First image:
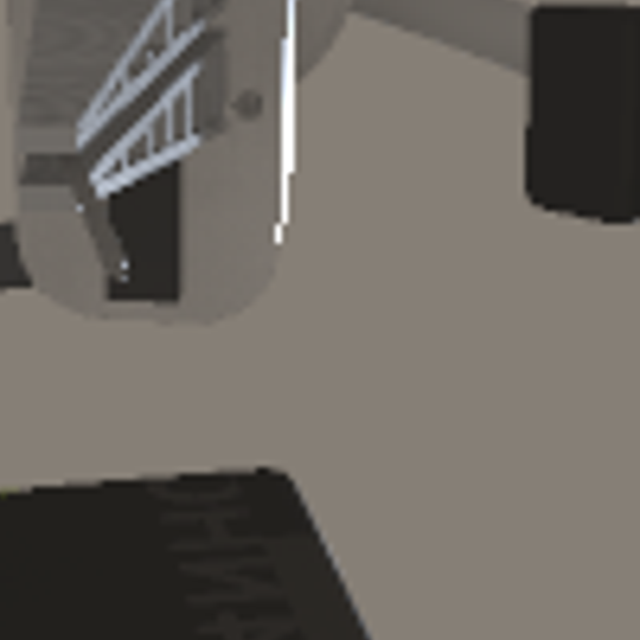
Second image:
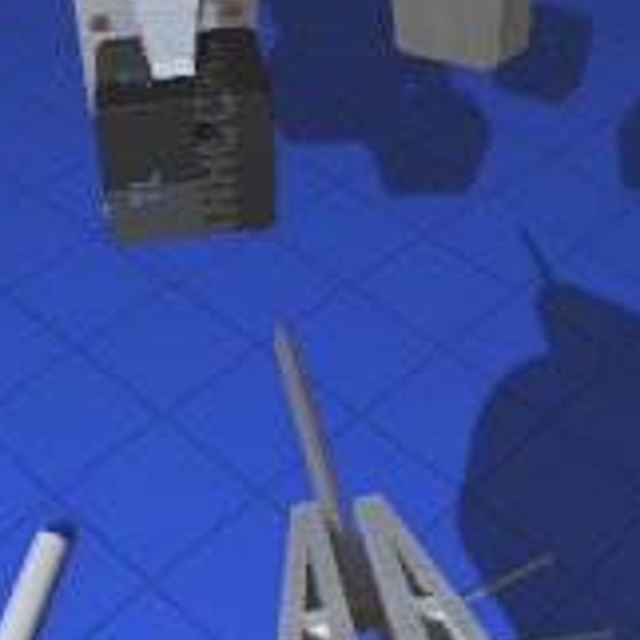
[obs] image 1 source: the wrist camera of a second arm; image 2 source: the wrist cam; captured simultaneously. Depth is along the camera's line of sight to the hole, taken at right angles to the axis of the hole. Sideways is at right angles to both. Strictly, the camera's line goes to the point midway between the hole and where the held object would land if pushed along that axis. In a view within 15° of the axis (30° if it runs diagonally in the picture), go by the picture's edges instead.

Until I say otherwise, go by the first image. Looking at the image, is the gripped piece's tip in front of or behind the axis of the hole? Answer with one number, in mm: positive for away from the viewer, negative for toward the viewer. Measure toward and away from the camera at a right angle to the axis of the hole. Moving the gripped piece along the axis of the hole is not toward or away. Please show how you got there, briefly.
The first image: tip at [121, 280], hole at [204, 604]
The second image: tip at [278, 324], hole at [207, 132]
Let g be the gap along the axis, d the offset away from the first image's camera, and s the offset to the right in the first image
s ≈ 3.5 mm
In the first image it looks 33.7 mm out along the axis: 0.56 g - 0.83 d + 0.02 s = 33.7
In the second image it looks 5.5 mm across the axis (right is positive): -0.93 d + 0.37 s = 5.5
Solving: g = 53.4 mm, d = -4.5 mm
Answer: -4.5

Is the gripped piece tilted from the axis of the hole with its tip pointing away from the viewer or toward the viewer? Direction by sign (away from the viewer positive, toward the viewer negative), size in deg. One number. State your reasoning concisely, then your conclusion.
Tip at [121, 280]
30 mm back along its center line: [78, 175]
If it were straight, that would be at [82, 191]
The difference has a component of 16.3 px toward the viewer
At about 7.97 px/mm, that's 16.3 / 7.97 = 2.0 mm
Its tail end leans asin(2.0 / 30) = 4° that way, so its tip points away from the viewer
Answer: 4
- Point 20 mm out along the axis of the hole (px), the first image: [159, 479]
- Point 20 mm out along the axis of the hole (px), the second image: [217, 197]
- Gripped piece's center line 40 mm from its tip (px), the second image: [350, 577]
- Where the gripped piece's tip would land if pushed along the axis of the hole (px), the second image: [239, 120]
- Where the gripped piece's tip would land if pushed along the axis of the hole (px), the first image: [230, 540]

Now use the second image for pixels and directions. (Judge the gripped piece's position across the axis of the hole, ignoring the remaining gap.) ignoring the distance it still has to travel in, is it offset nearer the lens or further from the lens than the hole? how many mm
nearer the lens, 1.4 mm

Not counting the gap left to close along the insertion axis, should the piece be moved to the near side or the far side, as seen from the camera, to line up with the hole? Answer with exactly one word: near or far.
far
